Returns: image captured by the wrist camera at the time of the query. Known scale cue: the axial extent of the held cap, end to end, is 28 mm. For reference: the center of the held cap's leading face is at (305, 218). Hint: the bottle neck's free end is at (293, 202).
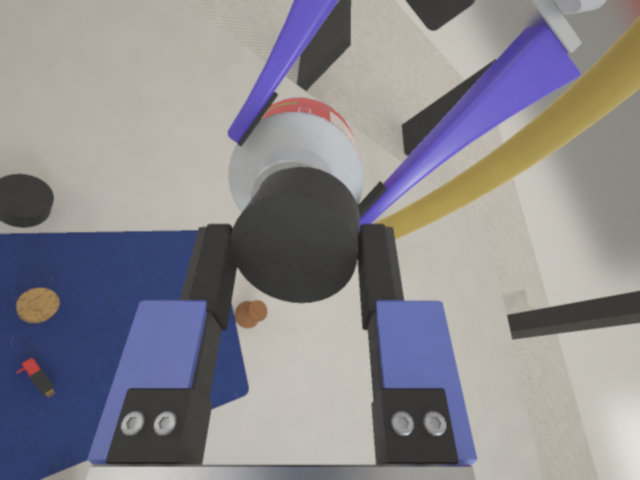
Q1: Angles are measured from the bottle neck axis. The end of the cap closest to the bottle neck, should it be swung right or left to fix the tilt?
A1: It should be swung left.

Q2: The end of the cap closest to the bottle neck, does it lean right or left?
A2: It leans right.

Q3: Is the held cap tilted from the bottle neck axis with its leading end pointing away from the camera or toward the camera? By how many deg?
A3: Toward, 1°

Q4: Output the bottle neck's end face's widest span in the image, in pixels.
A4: 85 px

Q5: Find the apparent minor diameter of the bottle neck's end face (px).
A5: 76 px

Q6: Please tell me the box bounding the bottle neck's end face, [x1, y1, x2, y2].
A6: [250, 162, 334, 238]

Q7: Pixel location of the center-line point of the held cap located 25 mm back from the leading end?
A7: (294, 249)

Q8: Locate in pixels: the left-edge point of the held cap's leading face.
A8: (253, 208)

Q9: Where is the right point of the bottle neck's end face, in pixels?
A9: (334, 208)

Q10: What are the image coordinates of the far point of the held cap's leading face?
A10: (299, 261)

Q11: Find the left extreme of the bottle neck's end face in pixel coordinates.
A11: (250, 197)

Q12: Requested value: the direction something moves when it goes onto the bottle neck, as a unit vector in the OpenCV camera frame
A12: [0.00, -0.52, 0.86]

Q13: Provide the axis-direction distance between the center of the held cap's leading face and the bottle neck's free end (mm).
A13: 15.5 mm

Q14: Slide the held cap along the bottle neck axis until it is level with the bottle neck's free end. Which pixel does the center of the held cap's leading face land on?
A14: (307, 203)
